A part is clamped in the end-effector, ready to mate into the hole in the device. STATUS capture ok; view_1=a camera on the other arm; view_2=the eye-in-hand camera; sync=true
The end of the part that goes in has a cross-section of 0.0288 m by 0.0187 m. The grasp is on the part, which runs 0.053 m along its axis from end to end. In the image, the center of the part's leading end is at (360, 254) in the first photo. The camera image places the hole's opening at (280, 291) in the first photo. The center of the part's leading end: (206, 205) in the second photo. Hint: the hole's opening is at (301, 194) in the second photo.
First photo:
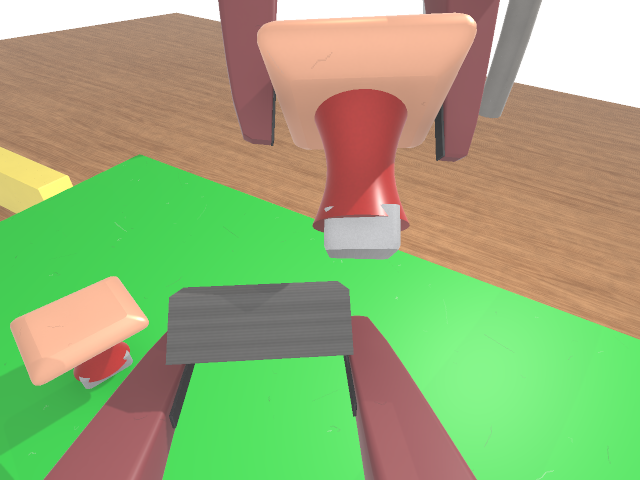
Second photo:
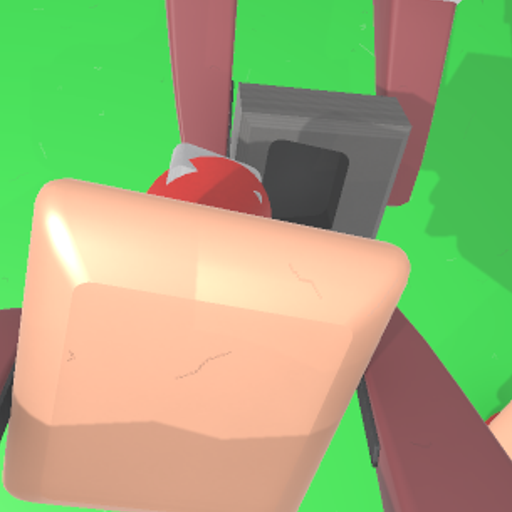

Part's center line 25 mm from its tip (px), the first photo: (360, 167)
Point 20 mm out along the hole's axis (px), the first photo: (278, 220)
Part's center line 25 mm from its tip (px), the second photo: (199, 282)
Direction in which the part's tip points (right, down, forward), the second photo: [-0.07, -0.47, 0.88]
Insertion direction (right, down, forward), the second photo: [-0.11, -0.56, 0.82]
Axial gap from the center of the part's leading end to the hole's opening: 9 mm
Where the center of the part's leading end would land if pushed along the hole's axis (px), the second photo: (206, 181)
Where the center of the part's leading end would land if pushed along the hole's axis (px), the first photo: (362, 286)
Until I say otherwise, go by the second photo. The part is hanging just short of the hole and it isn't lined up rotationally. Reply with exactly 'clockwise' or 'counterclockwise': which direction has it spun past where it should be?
clockwise
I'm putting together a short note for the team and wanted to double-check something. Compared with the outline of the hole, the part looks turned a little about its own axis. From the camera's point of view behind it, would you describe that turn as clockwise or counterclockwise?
Clockwise
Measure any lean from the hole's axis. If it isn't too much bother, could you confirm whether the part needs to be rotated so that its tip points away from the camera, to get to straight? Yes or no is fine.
No
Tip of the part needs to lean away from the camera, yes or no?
No
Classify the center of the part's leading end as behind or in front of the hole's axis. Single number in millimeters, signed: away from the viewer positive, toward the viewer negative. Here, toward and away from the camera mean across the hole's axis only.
-7
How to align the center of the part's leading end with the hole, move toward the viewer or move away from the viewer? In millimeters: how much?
7 mm away
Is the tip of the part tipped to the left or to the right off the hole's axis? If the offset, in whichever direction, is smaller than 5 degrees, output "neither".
neither
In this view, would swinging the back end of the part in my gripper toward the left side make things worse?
Yes
